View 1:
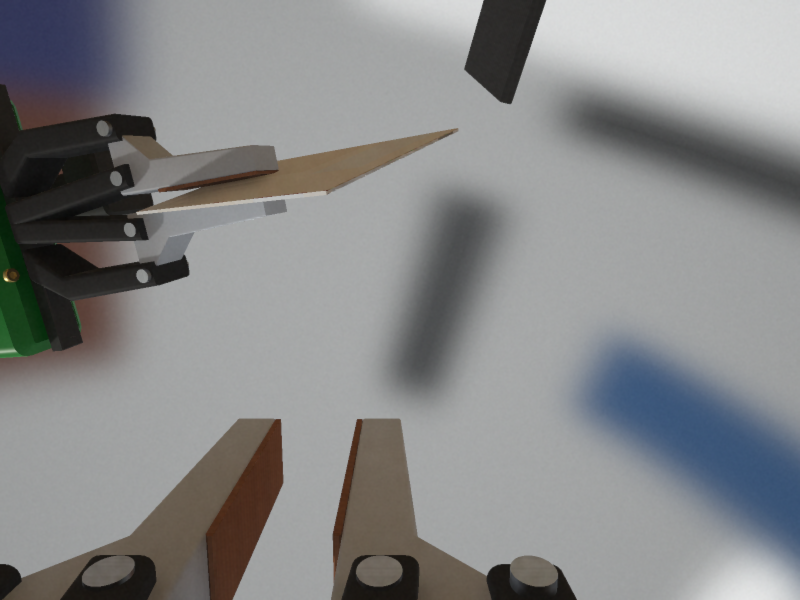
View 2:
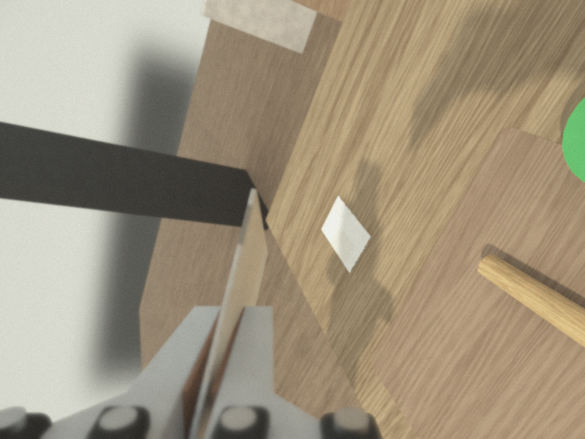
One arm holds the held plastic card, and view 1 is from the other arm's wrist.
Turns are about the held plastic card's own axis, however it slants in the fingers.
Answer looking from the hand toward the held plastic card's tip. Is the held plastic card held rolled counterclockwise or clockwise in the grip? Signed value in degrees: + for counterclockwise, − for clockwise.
-12
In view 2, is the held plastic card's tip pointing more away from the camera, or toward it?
Away
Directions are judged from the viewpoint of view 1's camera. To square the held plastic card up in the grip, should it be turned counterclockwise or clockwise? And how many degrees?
Clockwise, 12°
